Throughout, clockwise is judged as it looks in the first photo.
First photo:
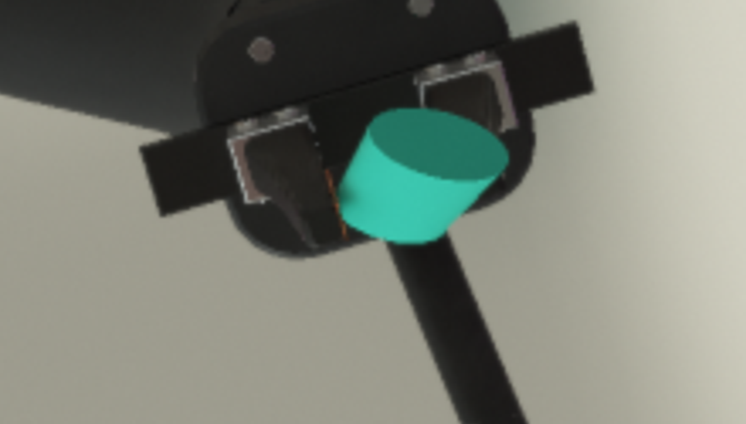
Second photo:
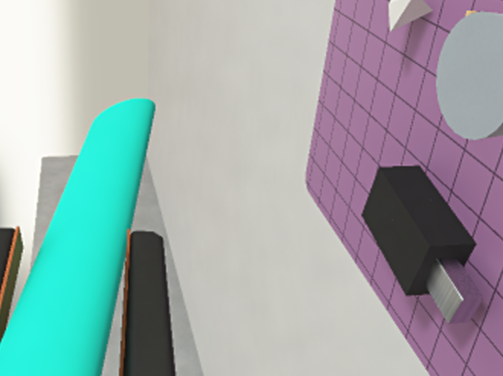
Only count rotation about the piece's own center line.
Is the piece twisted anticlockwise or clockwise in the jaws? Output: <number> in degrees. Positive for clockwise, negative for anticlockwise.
29.8
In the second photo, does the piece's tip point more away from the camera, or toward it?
away
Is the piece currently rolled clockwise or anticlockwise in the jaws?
clockwise
